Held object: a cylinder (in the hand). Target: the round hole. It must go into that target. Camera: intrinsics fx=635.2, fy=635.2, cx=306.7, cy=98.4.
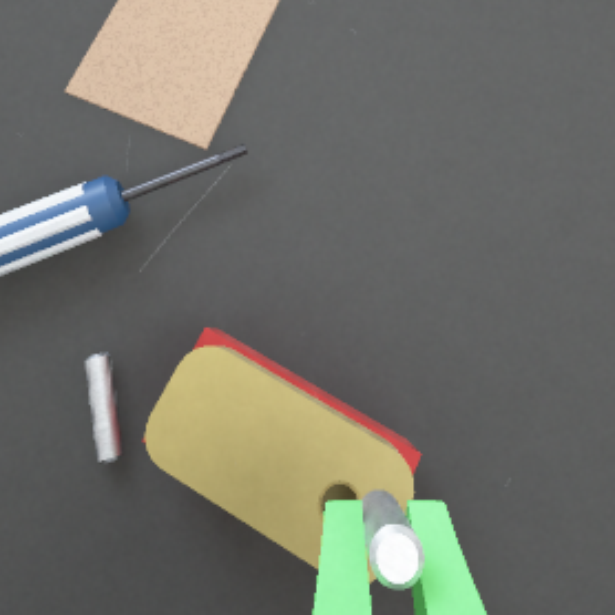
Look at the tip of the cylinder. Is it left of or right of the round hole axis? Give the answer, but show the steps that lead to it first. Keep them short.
Tip at (379, 513), round hole at (340, 506)
Gap along the axis ≈ 37.9 mm
Pushed straight in, it lands at (363, 473)
Its miss has a component of 23.9 px right
Scale that way ≈ 4.22 px/mm
Offset = 23.9 / 4.22 = 5.7 mm
Answer: Right

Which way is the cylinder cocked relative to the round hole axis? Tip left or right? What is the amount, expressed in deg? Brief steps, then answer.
Tip at (379, 513)
30 mm back along its center line: (397, 557)
If it were straight, that would be at (400, 567)
The difference has a component of 2.6 px left
At about 7.18 px/mm, that's 2.6 / 7.18 = 0.4 mm
Its tail end leans asin(0.4 / 30) = 1° that way, so its tip points right
Answer: Right, 1 degree

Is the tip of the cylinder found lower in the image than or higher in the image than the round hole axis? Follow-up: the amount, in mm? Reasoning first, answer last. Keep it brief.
Tip at (379, 513), round hole at (340, 506)
Gap along the axis ≈ 37.9 mm
Pushed straight in, it lands at (363, 473)
Its miss has a component of 33.4 px up in the image
Scale that way ≈ 4.87 px/mm
Offset = 33.4 / 4.87 = 6.9 mm
Answer: Higher, 6.9 mm

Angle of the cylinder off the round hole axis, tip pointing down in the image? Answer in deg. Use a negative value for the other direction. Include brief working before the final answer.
Tip at (379, 513)
30 mm back along its center line: (397, 557)
If it were straight, that would be at (400, 567)
The difference has a component of 9.7 px up in the image
At about 8.58 px/mm, that's 9.7 / 8.58 = 1.1 mm
Its tail end leans asin(1.1 / 30) = 2° that way, so its tip points down in the image
Answer: 2

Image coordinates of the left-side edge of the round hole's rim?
(321, 506)

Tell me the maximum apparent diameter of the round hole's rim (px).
44 px

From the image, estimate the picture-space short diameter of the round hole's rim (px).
37 px

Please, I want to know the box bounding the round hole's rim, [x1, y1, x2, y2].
[321, 484, 359, 528]

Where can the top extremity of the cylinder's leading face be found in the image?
(378, 494)

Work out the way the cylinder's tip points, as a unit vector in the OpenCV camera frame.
[0.02, 0.39, 0.92]
